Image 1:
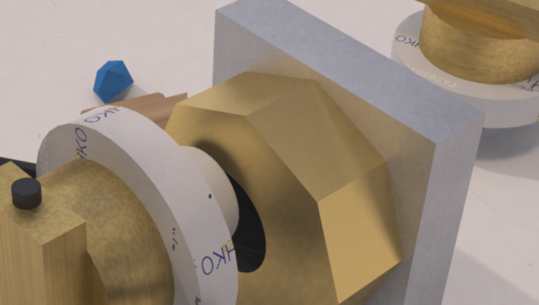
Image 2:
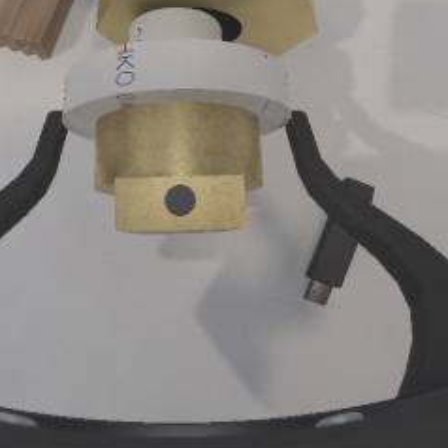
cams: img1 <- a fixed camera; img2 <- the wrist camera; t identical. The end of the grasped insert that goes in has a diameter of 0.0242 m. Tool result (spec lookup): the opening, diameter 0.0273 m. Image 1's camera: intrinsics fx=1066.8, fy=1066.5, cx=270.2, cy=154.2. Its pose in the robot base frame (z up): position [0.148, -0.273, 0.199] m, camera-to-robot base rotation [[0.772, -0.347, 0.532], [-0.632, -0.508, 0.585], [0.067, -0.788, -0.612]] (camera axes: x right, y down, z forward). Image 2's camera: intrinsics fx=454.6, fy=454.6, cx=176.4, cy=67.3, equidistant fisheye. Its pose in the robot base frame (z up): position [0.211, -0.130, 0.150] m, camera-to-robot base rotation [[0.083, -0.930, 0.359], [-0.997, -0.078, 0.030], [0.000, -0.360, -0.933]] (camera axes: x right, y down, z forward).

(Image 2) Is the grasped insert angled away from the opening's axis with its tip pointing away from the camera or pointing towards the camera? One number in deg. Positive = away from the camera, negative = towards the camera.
1
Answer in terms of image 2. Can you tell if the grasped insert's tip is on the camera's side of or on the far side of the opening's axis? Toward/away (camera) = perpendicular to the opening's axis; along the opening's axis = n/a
Camera's side
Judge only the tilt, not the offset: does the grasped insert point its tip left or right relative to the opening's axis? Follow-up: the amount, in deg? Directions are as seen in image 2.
Left, 1°
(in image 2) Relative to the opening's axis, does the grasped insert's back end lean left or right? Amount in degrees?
Right, 1°
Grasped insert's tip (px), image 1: [203, 192]
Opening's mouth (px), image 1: [224, 219]
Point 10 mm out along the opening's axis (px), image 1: [191, 238]
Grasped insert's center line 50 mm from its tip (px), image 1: [19, 296]
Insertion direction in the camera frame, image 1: [0.72, -0.39, 0.58]
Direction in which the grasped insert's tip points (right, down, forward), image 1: [0.70, -0.39, 0.60]
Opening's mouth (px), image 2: [193, 31]
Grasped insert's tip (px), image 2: [174, 29]
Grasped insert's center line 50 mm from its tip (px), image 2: [179, 225]
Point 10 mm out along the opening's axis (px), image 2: [193, 64]
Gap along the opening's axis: 2 mm
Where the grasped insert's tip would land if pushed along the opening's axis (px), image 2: [174, 21]
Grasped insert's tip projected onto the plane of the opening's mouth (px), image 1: [211, 188]
